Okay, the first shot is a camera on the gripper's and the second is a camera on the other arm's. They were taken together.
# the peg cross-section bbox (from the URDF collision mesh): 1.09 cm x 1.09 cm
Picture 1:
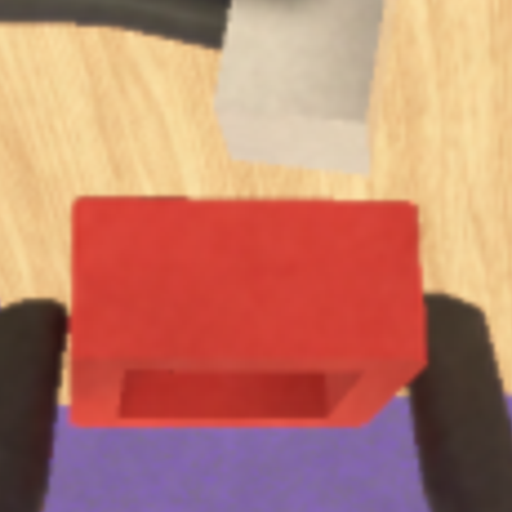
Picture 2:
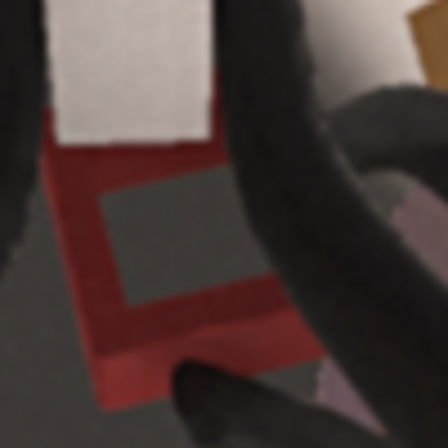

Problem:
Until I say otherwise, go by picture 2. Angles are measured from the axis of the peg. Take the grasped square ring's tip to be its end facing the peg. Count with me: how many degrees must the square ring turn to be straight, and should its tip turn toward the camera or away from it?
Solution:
11 degrees, away from the camera.

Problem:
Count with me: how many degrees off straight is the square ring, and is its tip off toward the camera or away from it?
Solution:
11 degrees, toward the camera.

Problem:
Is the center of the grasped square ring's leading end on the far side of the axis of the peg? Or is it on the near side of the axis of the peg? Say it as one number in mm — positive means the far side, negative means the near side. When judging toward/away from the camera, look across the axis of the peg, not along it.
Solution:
-2.4

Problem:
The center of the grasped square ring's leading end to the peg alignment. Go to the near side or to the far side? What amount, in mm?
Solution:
Far side, 2.4 mm

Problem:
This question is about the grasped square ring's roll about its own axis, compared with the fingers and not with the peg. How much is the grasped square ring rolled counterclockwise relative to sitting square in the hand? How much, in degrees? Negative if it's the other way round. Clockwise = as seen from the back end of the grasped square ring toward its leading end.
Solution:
-6

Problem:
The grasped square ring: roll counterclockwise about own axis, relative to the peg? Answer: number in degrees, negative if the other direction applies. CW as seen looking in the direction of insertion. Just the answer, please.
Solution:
-12
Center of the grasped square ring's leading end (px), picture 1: (230, 248)
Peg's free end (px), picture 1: (294, 142)
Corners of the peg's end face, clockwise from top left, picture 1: (212, 106), (366, 123), (370, 175), (230, 159)
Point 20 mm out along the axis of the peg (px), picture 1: (251, 408)
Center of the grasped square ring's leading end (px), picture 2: (198, 195)
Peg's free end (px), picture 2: (131, 85)
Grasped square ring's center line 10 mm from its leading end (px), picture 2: (197, 254)
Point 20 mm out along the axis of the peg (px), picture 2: (137, 250)
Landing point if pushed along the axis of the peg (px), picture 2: (199, 108)
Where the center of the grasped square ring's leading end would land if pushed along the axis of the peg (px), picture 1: (254, 113)

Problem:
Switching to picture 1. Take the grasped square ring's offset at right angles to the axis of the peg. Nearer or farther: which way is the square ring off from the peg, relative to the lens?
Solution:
Nearer

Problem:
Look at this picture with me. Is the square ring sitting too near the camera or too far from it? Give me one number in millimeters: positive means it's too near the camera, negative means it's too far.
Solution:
+4.5 mm
